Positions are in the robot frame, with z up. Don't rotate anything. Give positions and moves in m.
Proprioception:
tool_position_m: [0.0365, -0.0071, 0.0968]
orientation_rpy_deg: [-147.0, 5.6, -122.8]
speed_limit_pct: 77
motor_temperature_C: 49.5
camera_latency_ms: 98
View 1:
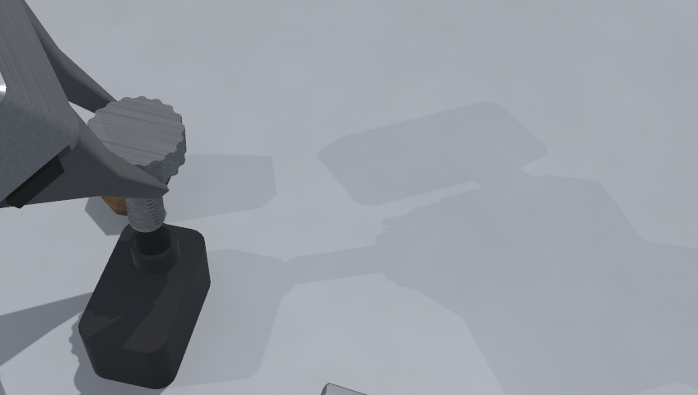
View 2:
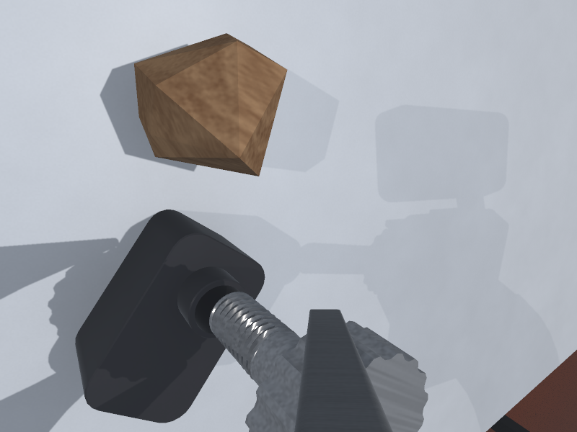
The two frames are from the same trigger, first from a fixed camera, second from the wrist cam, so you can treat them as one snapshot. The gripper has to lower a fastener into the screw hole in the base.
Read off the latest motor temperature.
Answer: 49.5 C

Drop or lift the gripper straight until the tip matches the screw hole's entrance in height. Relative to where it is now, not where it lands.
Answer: [0.0000, 0.0000, -0.0109]
